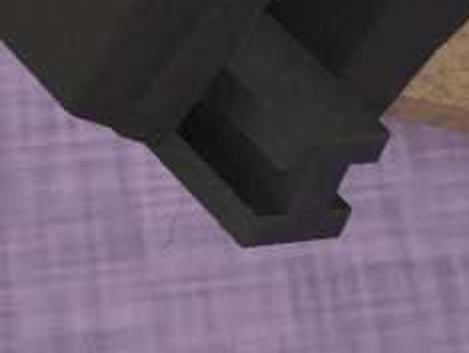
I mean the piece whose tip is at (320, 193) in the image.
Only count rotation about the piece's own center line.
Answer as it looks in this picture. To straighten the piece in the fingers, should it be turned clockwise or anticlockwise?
Clockwise
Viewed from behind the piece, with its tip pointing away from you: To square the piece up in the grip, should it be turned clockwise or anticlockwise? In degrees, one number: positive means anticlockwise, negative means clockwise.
17
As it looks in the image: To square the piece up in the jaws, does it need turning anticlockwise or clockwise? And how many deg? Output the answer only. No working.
17° clockwise
